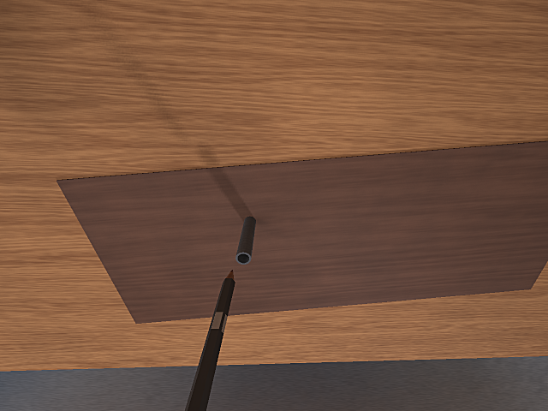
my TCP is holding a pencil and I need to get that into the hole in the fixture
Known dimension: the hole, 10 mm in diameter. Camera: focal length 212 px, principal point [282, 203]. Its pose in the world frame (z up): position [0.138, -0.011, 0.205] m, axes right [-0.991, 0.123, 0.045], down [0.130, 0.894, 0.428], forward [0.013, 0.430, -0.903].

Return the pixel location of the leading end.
[232, 270]
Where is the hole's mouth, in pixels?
[243, 258]
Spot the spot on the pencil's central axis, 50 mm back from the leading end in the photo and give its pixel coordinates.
[216, 329]
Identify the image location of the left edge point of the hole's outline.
[237, 257]
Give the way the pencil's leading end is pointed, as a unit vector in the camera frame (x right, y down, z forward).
[-0.03, -0.42, 0.91]
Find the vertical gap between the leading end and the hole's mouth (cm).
0.97 cm
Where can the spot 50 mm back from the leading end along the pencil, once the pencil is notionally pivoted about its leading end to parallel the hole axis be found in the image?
[218, 330]
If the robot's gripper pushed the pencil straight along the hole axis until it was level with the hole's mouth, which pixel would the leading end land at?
[234, 262]
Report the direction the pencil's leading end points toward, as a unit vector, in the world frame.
[-0.02, 0.01, -1.00]
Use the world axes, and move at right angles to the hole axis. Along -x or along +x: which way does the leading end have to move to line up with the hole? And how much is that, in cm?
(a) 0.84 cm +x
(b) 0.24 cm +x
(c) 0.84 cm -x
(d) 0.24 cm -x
c
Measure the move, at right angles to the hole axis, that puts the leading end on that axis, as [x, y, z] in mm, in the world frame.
[-8.4, -2.5, 0.0]
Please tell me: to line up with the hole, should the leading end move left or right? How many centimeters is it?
right, 0.69 cm
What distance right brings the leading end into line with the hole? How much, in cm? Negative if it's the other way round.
0.69
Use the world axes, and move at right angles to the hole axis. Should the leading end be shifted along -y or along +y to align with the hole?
-y
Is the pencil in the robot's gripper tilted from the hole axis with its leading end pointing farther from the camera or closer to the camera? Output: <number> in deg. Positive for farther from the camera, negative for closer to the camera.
0
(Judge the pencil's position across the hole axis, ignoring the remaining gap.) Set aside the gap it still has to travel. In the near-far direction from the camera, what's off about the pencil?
It's too far from the camera.
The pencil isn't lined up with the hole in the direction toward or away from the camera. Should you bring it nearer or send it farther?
Nearer
